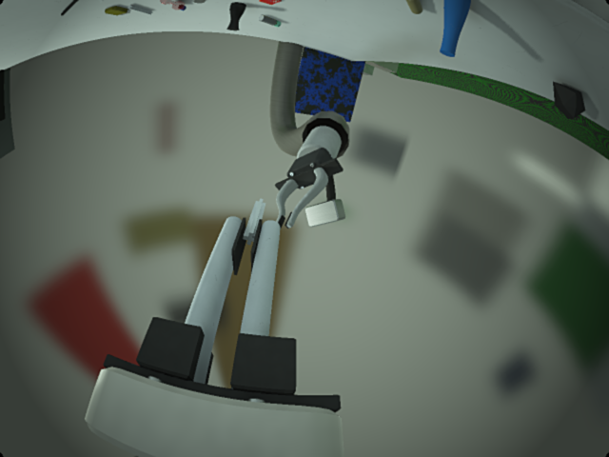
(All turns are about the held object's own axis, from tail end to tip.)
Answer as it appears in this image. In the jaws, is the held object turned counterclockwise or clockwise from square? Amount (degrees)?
10° clockwise
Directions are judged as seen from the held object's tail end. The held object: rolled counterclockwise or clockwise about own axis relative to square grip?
clockwise
